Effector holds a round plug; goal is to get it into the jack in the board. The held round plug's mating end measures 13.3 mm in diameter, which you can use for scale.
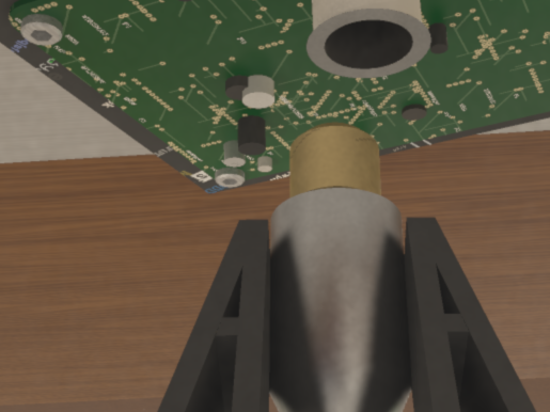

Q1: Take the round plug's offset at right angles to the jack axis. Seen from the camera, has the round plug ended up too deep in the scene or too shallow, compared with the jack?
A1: Too shallow
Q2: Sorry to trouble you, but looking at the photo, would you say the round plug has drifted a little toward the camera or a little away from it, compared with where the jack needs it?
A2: toward
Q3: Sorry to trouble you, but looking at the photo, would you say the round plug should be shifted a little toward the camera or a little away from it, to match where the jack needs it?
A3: away
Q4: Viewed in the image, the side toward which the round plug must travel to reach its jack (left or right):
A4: Right
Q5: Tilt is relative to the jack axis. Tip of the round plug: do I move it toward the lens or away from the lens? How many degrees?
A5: Toward the lens, 6.7°
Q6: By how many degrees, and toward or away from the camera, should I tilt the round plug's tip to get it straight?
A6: 6.7 degrees, toward the camera.
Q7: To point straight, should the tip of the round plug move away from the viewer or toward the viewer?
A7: toward
